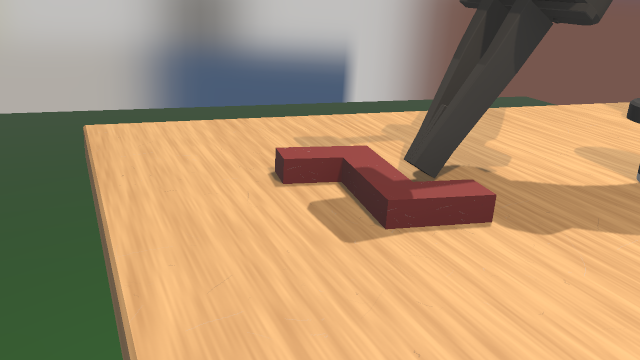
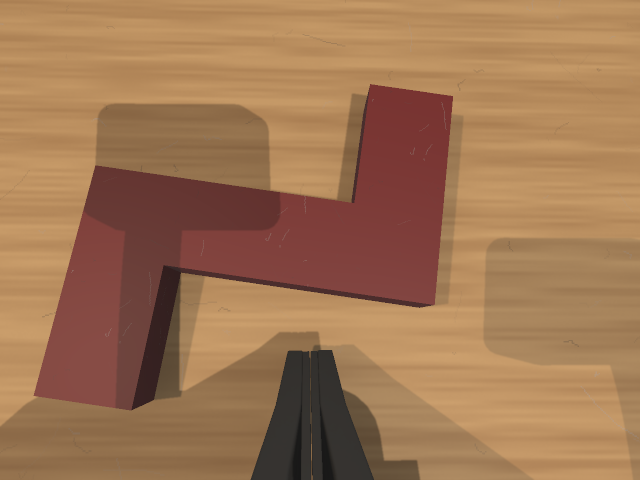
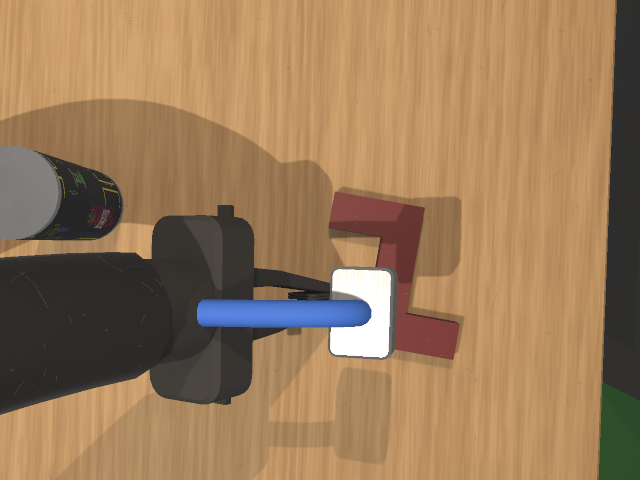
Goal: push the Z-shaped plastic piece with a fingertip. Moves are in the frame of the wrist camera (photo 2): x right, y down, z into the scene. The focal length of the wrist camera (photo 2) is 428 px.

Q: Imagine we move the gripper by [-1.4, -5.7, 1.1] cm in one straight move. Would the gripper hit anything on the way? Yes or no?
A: Yes

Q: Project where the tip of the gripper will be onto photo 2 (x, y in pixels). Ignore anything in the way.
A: [266, 192]

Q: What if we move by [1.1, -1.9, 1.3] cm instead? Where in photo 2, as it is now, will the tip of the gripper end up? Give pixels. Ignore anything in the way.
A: [343, 310]
